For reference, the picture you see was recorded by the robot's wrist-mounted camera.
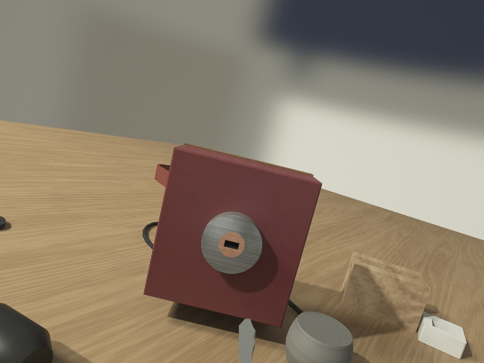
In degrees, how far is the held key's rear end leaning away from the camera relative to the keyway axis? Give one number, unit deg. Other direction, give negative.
17
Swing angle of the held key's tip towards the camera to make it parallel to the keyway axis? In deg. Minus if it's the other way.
-17
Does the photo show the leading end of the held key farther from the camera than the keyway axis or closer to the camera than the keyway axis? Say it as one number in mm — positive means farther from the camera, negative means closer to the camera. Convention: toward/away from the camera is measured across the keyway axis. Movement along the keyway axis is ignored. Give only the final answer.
18
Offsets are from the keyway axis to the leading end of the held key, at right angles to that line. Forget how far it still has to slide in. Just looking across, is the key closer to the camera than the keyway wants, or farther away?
farther away
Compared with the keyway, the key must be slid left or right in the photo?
Left
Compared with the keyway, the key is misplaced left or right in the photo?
Right
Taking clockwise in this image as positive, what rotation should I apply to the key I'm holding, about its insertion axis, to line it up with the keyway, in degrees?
+15°
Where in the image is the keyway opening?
(231, 244)
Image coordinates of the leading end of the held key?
(247, 321)
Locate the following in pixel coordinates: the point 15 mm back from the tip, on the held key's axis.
(248, 357)
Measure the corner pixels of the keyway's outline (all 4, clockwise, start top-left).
(225, 239), (239, 243), (237, 249), (223, 246)
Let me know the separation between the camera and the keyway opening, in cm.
15.8 cm
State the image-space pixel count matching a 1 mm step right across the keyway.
2.1
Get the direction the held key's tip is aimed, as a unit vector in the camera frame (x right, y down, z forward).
[0.00, -0.44, 0.90]
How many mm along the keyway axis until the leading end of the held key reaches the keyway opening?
33 mm
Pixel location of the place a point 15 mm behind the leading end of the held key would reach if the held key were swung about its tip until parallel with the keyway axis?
(247, 347)
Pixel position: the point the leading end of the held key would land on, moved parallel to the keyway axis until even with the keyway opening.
(248, 281)
